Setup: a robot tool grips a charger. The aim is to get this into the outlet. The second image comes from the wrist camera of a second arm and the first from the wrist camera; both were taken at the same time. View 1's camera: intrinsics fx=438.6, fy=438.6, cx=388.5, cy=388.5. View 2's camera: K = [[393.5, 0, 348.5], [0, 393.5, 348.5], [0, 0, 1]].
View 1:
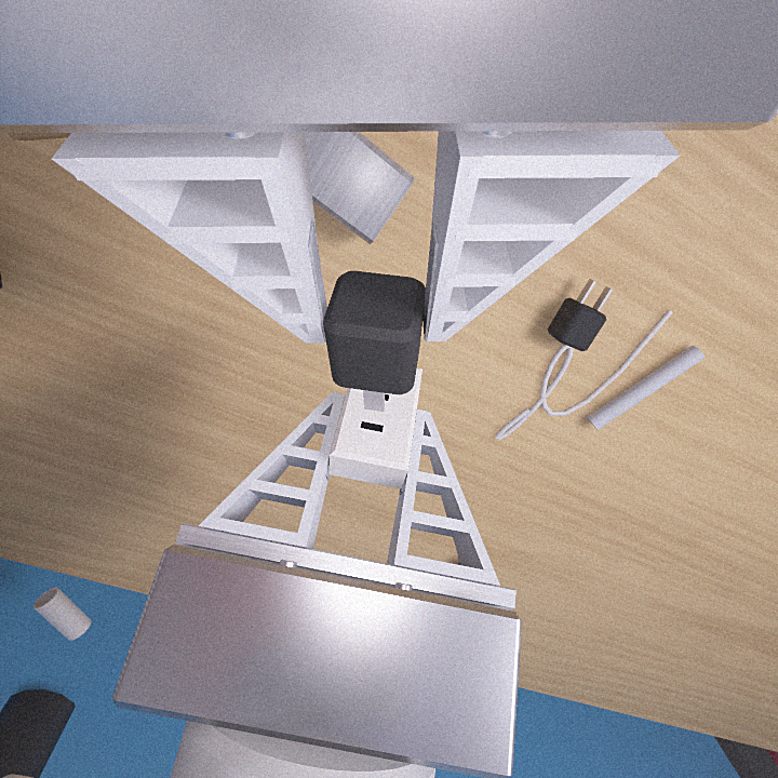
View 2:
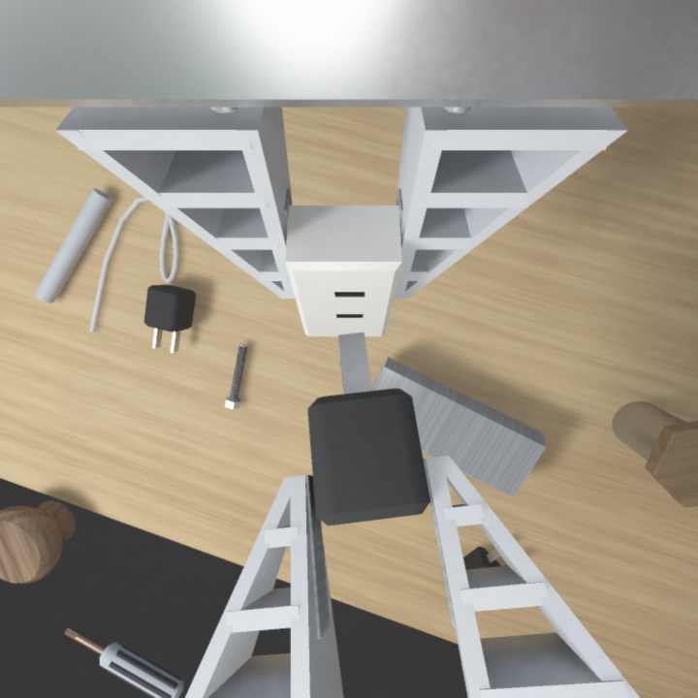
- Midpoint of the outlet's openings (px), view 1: [375, 410]
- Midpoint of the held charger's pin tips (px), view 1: [377, 392]
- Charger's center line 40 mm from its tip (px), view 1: [376, 302]
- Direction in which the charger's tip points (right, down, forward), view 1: [-0.01, 0.57, 0.82]
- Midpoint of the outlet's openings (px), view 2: [349, 305]
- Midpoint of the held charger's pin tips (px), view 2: [350, 343]
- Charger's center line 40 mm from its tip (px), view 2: [372, 512]
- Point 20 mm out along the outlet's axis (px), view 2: [349, 379]
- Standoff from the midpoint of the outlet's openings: 10.4 mm
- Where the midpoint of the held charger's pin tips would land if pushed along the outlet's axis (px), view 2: [350, 306]
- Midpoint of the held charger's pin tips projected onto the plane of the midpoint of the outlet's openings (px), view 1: [374, 409]

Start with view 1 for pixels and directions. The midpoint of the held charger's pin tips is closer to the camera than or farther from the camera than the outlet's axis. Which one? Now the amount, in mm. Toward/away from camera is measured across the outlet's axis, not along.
Farther, 0.5 mm

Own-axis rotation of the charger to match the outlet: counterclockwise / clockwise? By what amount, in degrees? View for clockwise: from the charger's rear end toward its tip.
0°

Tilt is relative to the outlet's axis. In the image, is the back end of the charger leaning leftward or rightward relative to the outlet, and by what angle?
Leftward, 7°

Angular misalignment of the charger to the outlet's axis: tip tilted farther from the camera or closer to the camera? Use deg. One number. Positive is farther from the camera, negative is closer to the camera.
1

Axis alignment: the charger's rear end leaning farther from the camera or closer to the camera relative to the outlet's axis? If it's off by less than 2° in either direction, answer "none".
none

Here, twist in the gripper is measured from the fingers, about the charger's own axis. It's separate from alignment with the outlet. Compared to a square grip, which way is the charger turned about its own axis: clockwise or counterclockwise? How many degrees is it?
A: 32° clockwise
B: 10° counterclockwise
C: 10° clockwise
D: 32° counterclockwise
C
